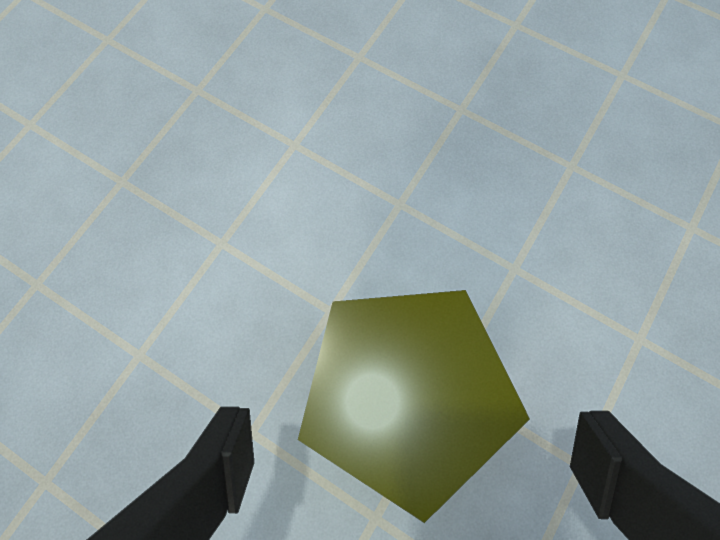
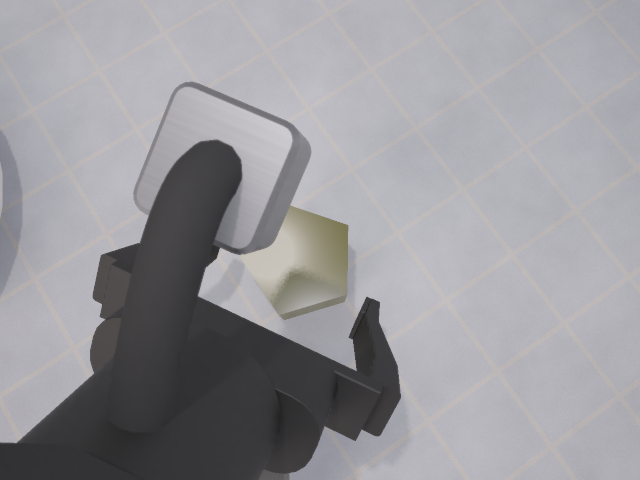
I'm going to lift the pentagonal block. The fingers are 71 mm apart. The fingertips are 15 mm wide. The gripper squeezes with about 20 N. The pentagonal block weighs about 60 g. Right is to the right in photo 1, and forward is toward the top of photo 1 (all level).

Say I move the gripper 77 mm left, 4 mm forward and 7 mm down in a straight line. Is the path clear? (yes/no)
no
